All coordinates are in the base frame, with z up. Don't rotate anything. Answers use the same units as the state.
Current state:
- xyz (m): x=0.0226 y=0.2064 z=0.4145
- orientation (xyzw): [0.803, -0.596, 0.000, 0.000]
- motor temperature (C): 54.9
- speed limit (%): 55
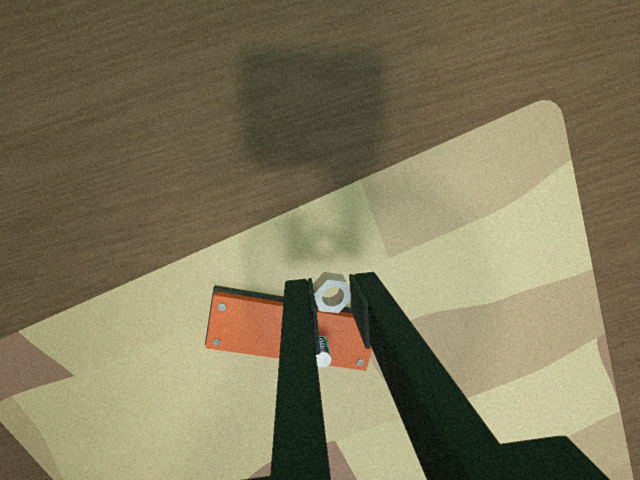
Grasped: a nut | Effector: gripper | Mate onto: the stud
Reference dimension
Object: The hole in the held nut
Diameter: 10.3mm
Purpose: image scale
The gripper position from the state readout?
x=0.0226 y=0.2064 z=0.4145
